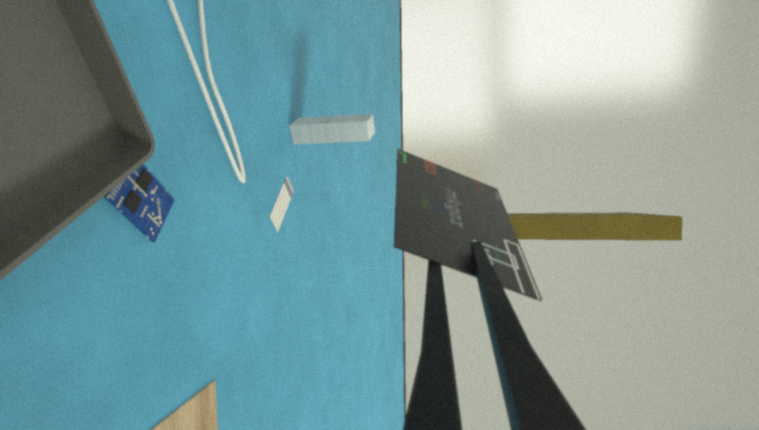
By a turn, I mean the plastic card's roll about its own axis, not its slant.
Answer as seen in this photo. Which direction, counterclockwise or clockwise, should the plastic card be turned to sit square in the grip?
Counterclockwise
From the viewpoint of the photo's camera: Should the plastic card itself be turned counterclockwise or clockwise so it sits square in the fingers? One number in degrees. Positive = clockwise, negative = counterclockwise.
-29
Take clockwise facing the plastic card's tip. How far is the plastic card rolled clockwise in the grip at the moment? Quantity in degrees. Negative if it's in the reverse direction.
-29
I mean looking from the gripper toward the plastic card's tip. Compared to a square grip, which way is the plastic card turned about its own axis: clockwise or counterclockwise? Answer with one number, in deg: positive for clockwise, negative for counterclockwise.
+29
